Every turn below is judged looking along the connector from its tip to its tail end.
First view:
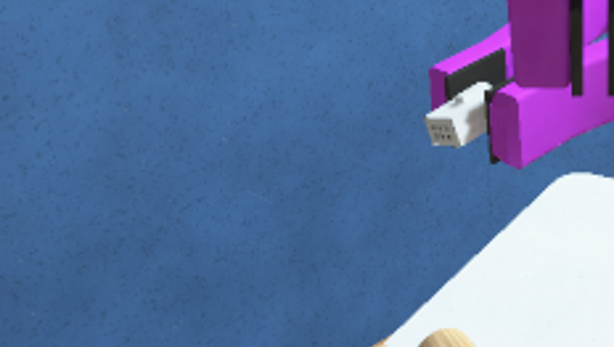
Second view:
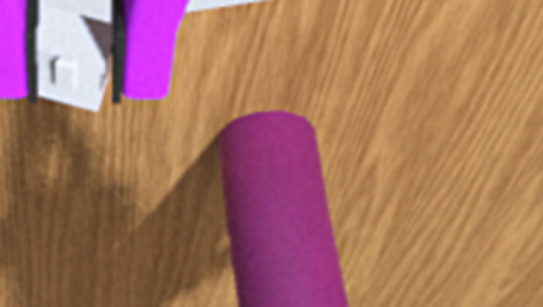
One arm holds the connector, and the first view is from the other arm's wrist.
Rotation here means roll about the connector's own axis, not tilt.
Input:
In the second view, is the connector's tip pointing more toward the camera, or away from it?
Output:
Away

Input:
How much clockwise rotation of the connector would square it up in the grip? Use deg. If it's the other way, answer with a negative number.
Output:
+16.8
